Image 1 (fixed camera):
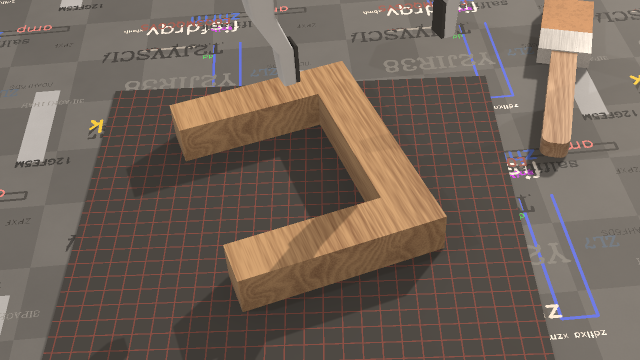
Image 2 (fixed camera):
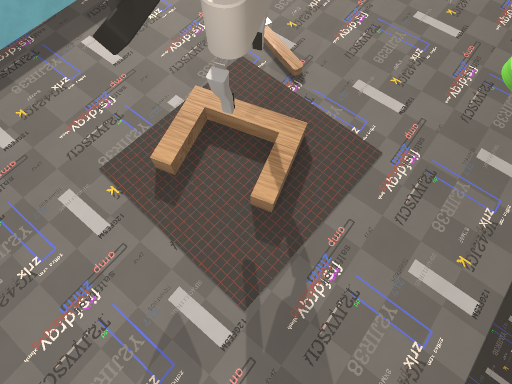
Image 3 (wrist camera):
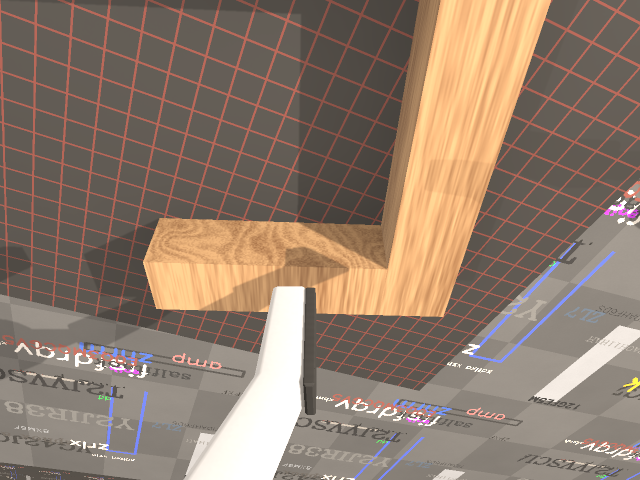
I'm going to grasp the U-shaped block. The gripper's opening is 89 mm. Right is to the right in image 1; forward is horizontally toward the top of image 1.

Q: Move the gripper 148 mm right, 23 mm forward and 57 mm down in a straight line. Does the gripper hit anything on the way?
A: No.
